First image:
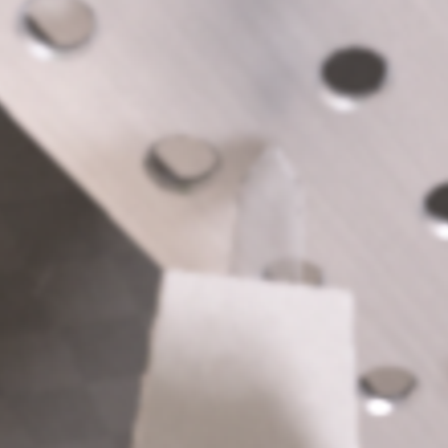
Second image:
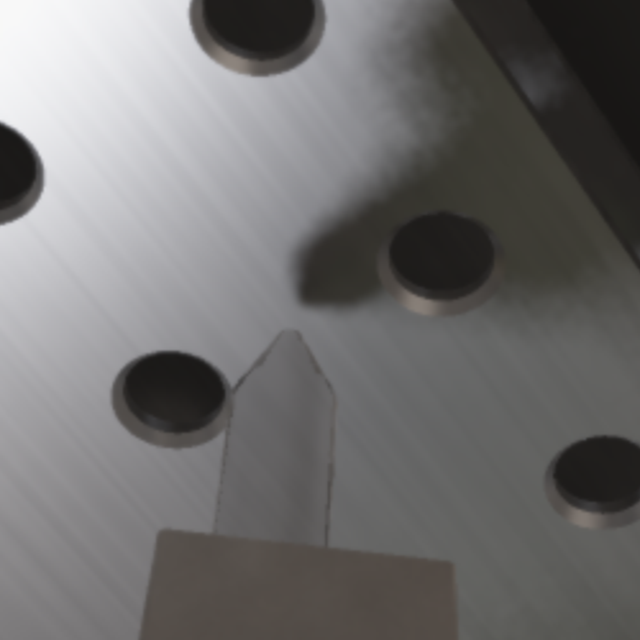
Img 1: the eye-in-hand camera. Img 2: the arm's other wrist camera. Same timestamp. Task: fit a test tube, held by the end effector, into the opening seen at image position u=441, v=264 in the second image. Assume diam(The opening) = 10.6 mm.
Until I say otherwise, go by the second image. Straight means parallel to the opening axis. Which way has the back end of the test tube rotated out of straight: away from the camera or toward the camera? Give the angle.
Away from the camera, 2°

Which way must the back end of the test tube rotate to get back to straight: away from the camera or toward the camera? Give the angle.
Toward the camera, 2°

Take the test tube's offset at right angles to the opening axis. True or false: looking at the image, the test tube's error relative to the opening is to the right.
False

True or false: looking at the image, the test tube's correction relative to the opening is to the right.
True

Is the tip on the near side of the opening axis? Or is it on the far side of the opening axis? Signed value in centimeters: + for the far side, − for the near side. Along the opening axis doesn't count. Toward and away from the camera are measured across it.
0.68

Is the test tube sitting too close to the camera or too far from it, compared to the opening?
Too far
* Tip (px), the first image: (272, 154)
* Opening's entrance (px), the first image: (182, 165)
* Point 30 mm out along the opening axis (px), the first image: (160, 323)
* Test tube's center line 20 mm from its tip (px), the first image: (266, 253)
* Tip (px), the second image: (290, 338)
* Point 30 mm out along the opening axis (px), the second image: (441, 488)
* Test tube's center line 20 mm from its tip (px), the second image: (275, 494)
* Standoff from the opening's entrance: 0.41 cm
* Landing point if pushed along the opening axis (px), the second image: (293, 311)
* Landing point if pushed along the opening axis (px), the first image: (273, 136)

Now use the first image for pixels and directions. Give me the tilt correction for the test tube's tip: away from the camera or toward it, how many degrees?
Toward the camera, 2°

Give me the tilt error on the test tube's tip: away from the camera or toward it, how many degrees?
Away from the camera, 2°
